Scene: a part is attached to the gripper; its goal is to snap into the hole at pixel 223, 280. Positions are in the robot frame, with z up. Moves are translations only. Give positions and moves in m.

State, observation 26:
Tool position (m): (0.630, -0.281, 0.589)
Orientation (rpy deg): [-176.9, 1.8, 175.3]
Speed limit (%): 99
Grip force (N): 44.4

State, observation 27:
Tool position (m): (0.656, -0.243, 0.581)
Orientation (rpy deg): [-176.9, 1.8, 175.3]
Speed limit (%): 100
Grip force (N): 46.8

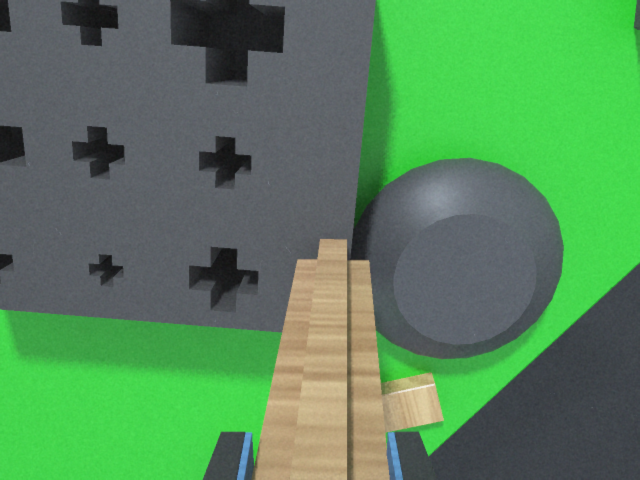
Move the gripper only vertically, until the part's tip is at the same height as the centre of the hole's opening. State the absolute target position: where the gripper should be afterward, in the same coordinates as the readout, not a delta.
(0.656, -0.243, 0.577)
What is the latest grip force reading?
46.8 N
